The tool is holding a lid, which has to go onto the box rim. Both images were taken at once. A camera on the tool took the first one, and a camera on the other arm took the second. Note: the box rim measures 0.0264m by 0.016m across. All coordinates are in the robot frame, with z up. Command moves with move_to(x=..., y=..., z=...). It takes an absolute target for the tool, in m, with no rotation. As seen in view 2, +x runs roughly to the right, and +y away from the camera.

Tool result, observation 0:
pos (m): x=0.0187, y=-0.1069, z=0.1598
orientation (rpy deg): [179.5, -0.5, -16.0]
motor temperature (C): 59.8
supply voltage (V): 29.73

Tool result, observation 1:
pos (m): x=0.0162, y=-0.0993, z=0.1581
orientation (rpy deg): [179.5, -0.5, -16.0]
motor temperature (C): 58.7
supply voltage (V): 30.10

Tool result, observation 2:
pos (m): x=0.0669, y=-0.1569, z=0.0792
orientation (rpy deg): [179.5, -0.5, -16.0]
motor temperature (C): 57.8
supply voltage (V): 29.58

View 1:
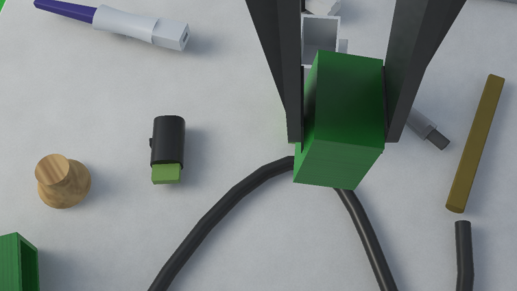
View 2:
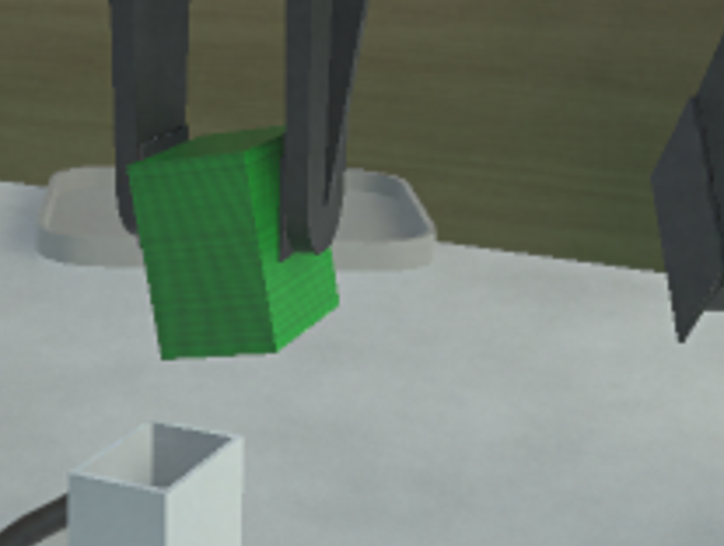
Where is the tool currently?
x=0.0669, y=-0.1569, z=0.0792
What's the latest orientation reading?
[179.5, -0.5, -16.0]
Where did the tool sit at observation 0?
x=0.0187, y=-0.1069, z=0.1598
